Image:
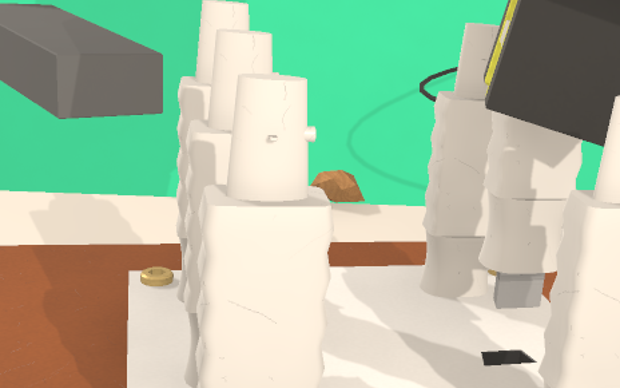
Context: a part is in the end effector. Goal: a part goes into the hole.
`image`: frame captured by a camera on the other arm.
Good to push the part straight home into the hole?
Yes. It's lined up and straight, so slide it straight in.
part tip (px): (514, 303)
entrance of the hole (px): (506, 357)
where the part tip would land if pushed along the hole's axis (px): (506, 357)
